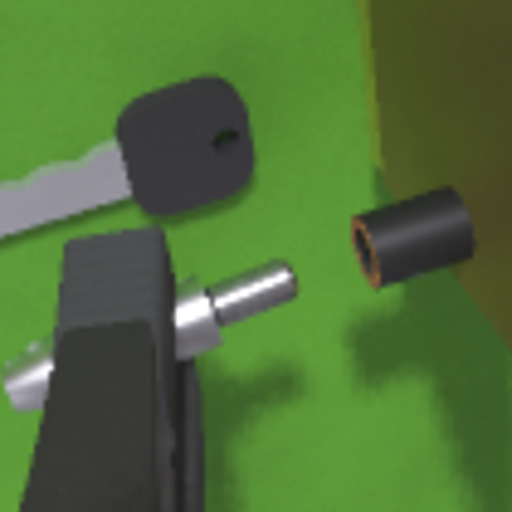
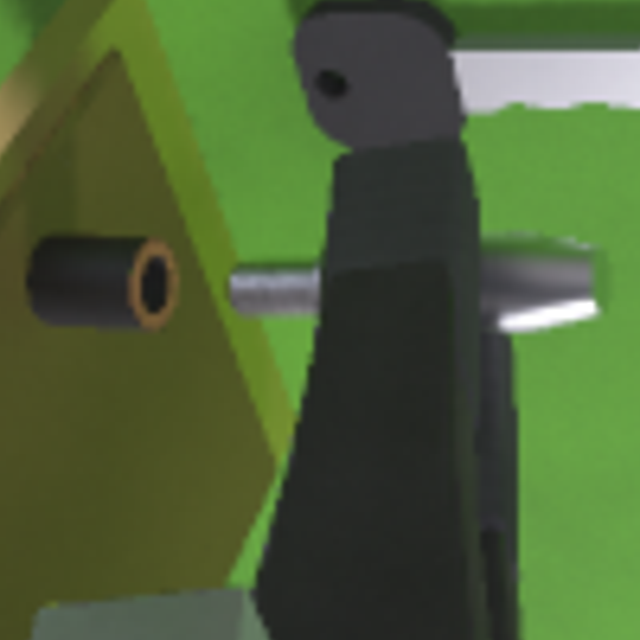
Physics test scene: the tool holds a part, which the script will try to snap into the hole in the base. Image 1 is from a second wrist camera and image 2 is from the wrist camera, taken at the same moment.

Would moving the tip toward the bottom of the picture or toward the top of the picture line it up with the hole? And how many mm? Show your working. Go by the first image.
Tip at (293, 276), hole at (364, 252)
Gap along the axis ≈ 9.2 mm
Pushed straight in, it lands at (364, 253)
Its miss has a component of 0.6 px toward the bottom of the picture
Scale that way ≈ 8.21 px/mm
Offset = 0.6 / 8.21 = 0.1 mm
Answer: up, 0.1 mm
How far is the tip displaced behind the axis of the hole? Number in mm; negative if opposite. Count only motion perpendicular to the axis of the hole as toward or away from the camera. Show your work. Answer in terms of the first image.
The first image: tip at (293, 276), hole at (364, 252)
The second image: tip at (237, 289), hole at (154, 284)
Let g be the gap along the axis, d the offset away from the first image's camera, and s the offset downward in the first image
s ≈ 0.1 mm
In the first image it looks 9.0 mm out along the axis: 0.97 g + 0.24 d = 9.0
In the second image it looks 0.0 mm across the axis (down is positive): -0.99 d - 0.12 s = 0.0
Solving: g = 9.3 mm, d = 0.0 mm
Answer: 0.0
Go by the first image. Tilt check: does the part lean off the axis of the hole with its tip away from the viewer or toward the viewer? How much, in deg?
toward, 3°
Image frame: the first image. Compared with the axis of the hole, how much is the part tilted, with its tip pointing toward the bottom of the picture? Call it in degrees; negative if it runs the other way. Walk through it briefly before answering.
Tip at (293, 276)
30 mm back along its center line: (64, 368)
If it were straight, that would be at (58, 351)
The difference has a component of 18.2 px toward the bottom of the picture
At about 8.22 px/mm, that's 18.2 / 8.22 = 2.2 mm
Its back end leans asin(2.2 / 30) = 4° that way, so its tip points toward the top of the picture
Answer: -4
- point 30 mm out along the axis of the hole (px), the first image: (130, 327)
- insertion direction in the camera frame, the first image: [0.95, -0.30, 0.03]
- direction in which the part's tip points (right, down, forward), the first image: [0.93, -0.37, -0.03]
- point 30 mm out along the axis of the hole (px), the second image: (435, 299)
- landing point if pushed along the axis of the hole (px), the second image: (154, 284)
